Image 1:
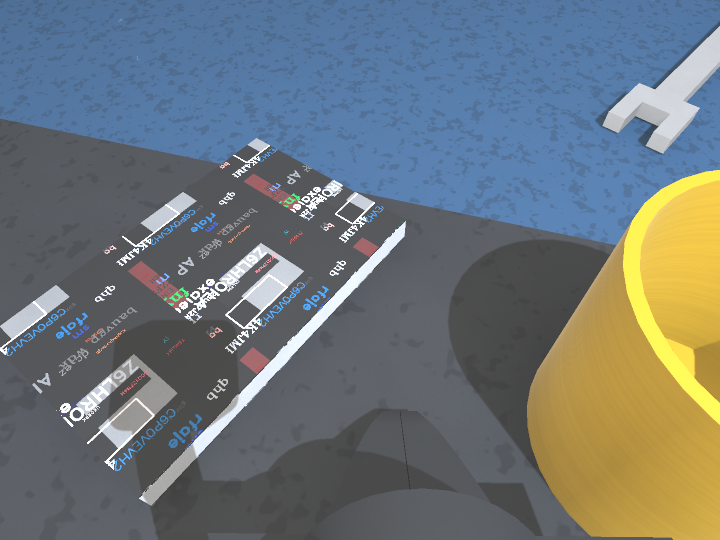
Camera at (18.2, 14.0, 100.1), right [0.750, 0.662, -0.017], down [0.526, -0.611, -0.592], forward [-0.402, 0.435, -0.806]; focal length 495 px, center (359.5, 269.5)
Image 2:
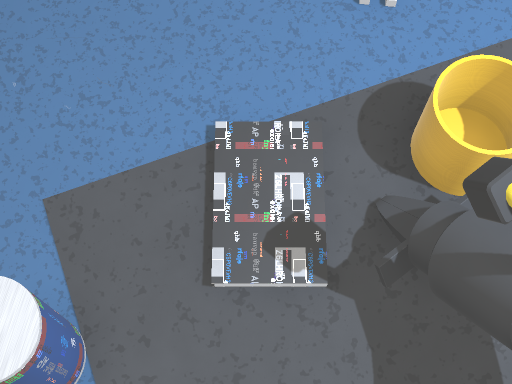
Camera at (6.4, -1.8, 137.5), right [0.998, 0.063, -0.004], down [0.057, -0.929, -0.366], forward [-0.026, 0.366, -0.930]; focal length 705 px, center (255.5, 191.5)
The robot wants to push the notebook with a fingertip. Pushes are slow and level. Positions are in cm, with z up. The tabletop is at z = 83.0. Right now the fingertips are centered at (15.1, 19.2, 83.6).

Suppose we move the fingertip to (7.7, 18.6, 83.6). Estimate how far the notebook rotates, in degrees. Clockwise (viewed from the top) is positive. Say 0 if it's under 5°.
0

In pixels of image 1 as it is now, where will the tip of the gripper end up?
(243, 306)
